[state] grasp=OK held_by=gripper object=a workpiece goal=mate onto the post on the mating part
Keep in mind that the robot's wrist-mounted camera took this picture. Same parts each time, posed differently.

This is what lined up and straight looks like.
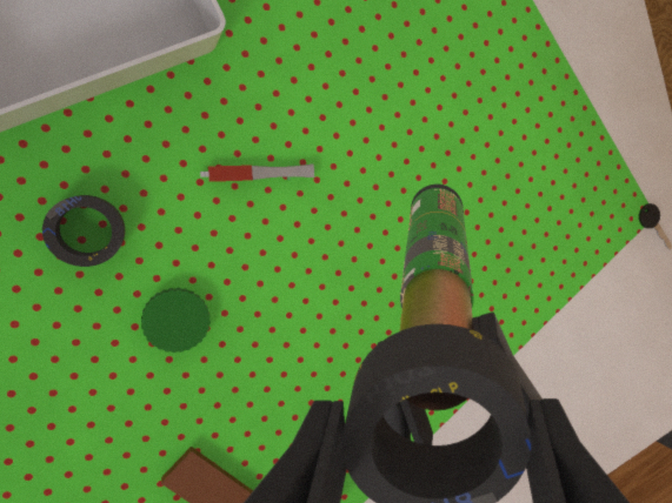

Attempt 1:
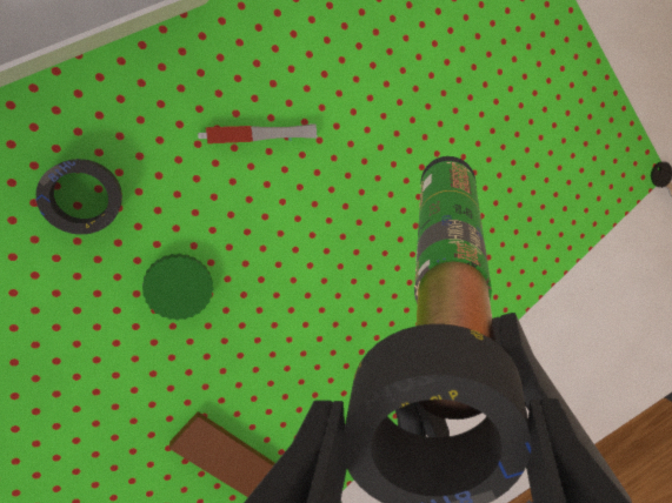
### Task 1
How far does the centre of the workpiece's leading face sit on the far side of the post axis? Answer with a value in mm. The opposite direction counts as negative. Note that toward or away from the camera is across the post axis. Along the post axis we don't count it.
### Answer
1
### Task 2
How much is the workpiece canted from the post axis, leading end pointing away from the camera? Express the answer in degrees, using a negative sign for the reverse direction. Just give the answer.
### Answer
-0.9
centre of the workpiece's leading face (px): [437, 393]
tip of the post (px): [457, 385]
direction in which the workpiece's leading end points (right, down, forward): [-0.02, -0.48, 0.87]

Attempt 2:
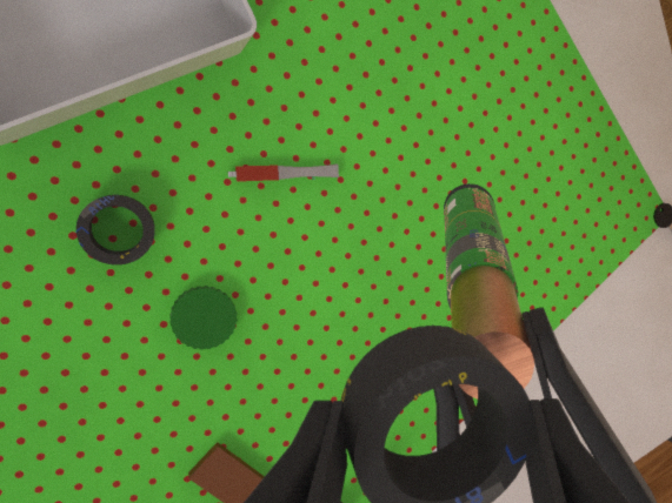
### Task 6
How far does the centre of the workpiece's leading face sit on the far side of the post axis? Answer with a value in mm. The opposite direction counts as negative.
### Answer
-1
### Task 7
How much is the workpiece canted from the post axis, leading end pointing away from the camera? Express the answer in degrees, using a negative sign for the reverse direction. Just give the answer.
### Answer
4.7
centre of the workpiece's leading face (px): [423, 403]
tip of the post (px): [493, 367]
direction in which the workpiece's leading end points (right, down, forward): [-0.33, -0.28, 0.90]
